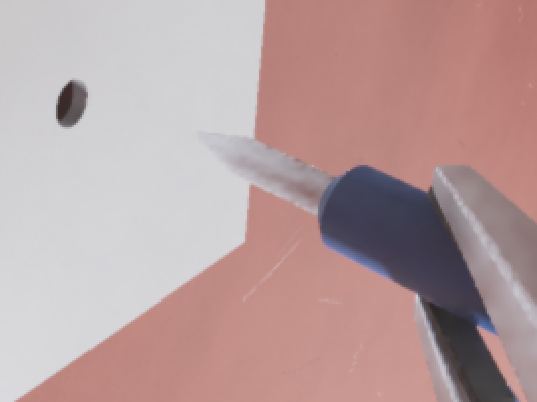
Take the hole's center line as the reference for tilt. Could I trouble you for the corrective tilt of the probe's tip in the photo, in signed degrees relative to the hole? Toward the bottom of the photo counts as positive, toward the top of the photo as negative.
+7°

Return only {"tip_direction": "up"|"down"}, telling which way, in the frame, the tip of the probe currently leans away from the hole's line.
{"tip_direction": "up"}

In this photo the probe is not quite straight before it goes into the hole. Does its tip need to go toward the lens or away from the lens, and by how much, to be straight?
Toward the lens, 7°

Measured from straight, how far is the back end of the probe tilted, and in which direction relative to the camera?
7°, toward the camera

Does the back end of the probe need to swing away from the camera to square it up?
Yes

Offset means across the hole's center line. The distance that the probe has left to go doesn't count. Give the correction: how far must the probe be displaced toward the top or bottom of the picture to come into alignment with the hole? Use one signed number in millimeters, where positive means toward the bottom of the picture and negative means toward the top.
+1.3 mm

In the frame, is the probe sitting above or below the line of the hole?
Above

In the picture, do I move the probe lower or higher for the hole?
Move it lower in the picture.
